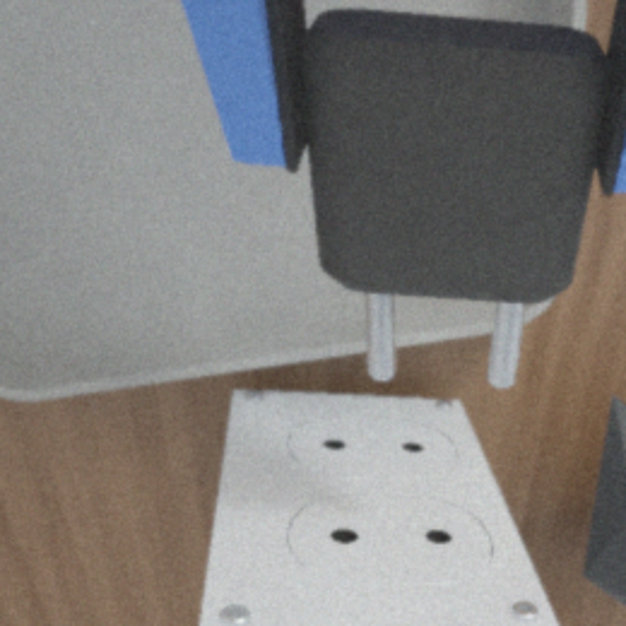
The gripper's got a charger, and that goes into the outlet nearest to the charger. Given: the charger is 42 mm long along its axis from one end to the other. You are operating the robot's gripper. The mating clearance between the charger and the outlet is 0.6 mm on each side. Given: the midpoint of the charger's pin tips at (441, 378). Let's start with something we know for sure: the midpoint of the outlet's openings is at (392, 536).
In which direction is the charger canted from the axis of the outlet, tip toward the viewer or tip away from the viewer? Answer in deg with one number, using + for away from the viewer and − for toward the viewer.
14
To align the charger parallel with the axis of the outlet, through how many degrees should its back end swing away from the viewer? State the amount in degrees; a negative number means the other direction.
14
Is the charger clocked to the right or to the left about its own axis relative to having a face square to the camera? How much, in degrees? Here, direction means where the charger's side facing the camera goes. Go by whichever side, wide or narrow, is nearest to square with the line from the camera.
0 deg
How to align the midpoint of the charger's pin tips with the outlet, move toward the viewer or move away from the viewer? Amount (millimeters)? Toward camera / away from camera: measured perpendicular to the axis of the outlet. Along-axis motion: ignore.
7.5 mm away
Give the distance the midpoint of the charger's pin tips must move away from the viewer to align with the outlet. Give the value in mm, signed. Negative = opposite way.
7.5
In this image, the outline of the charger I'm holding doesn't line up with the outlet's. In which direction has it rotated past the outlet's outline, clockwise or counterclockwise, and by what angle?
Clockwise, 10°.
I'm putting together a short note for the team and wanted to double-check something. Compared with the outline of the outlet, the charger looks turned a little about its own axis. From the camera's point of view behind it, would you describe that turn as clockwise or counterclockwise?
Clockwise
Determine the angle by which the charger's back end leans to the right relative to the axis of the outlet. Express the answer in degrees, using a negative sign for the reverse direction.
-3
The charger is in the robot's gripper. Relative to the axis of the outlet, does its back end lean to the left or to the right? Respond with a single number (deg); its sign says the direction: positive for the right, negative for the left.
-3
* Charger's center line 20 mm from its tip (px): (448, 244)
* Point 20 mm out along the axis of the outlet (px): (398, 442)
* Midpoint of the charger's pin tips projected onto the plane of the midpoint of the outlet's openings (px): (422, 560)
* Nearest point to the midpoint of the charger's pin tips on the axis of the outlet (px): (404, 356)
